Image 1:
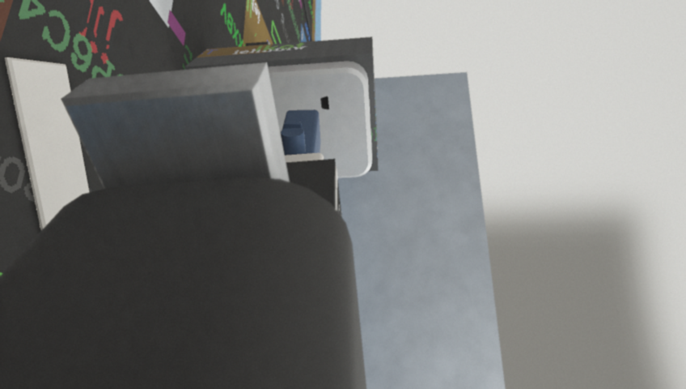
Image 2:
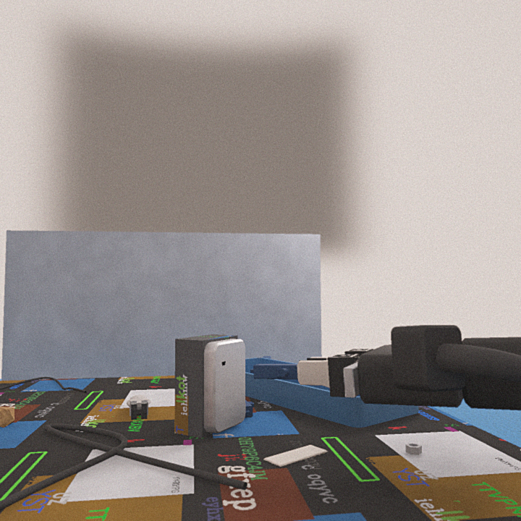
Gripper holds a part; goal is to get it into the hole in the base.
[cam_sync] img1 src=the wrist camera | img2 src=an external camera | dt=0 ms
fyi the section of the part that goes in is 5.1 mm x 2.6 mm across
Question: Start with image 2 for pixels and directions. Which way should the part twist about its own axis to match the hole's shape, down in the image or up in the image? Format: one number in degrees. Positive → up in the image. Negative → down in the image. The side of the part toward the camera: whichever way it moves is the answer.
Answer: -4
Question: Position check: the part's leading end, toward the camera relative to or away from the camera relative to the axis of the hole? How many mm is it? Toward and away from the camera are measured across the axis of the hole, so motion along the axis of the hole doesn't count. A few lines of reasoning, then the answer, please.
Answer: Image 2: tip at (251, 371), hole at (223, 363)
Image 1: tip at (304, 121), hole at (324, 103)
Let g be the gap along the axis, d the offset away from image 2's camera, and s the offset downward in image 2
s ≈ 4.0 mm
In image 2 it looks 22.0 mm out along the axis: 0.83 g + 0.56 d = 22.0
In image 1 it looks 7.5 mm out along the axis: 0.37 g + 0.92 d + 0.16 s = 7.5
Solving: g = 29.5 mm, d = -4.4 mm
=> Toward, 4.4 mm
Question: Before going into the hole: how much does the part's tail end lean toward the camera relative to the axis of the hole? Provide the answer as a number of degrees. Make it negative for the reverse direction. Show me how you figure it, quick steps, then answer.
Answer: If it were straight, the part would be seen about 59° from end-on
It's seen about 61° from end-on
Its tail end leans 61 - 59 = 2° away from the camera, so its tip points toward the camera
=> -2
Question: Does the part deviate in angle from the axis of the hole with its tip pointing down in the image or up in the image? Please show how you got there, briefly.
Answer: Tip at (251, 371)
30 mm back along its center line: (287, 371)
If it were straight, that would be at (286, 374)
The difference has a component of 2.7 px up in the image
At about 1.39 px/mm, that's 2.7 / 1.39 = 1.9 mm
Its tail end leans asin(1.9 / 30) = 4° that way, so its tip points down in the image
=> Down
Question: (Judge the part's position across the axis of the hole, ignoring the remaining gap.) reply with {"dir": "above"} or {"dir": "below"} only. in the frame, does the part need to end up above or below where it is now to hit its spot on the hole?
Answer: {"dir": "above"}
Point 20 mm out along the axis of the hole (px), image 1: (319, 123)
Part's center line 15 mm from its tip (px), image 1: (301, 143)
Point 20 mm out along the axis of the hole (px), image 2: (244, 365)
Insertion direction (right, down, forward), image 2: [-0.87, 0.04, 0.50]
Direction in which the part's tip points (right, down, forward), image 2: [-0.88, 0.10, 0.46]
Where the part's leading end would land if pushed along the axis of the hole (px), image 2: (220, 368)
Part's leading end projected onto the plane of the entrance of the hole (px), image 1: (315, 91)
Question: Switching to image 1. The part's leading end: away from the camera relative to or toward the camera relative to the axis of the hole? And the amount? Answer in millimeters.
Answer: Toward, 3.4 mm
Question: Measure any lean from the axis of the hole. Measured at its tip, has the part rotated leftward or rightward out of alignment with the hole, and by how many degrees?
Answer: Leftward, 4°
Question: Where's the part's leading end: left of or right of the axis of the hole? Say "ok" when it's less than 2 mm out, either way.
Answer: Left
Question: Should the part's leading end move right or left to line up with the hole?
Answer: Right
